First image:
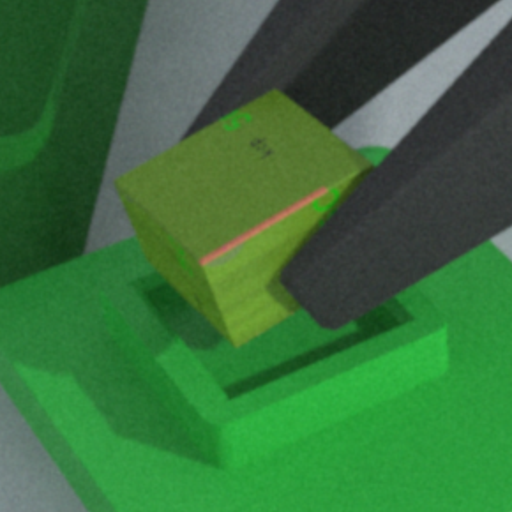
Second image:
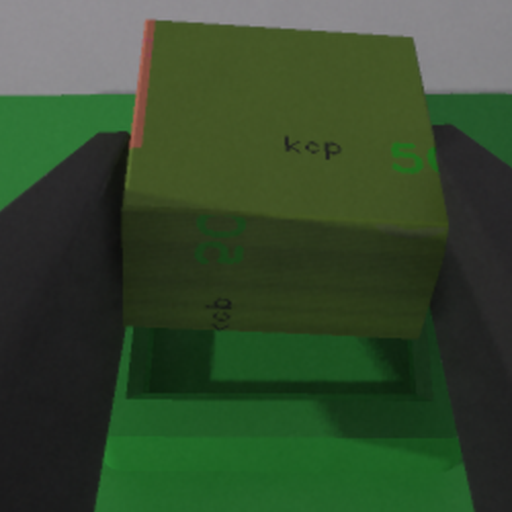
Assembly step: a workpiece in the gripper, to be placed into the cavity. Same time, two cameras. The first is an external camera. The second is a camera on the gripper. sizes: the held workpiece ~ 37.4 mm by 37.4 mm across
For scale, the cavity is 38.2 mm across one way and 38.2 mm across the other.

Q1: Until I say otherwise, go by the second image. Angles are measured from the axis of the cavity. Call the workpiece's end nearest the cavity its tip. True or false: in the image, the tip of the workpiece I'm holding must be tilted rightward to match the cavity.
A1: True
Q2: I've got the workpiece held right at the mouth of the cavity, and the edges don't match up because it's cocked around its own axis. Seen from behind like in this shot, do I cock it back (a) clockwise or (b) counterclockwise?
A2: a
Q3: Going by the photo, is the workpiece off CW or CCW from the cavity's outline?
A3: It's off 2° CCW.
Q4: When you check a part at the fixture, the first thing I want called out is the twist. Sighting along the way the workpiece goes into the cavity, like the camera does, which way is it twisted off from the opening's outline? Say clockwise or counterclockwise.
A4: counterclockwise
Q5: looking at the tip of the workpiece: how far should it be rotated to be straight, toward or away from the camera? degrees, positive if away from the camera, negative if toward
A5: +9°
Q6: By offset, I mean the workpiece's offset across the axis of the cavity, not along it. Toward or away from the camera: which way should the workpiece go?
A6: Away from the camera
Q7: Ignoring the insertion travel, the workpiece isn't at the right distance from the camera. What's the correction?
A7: Move it farther from the camera.
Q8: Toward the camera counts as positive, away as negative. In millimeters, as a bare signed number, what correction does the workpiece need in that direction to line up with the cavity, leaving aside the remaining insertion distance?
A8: -1
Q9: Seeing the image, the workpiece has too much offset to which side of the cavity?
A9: The left
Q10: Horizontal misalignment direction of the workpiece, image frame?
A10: left
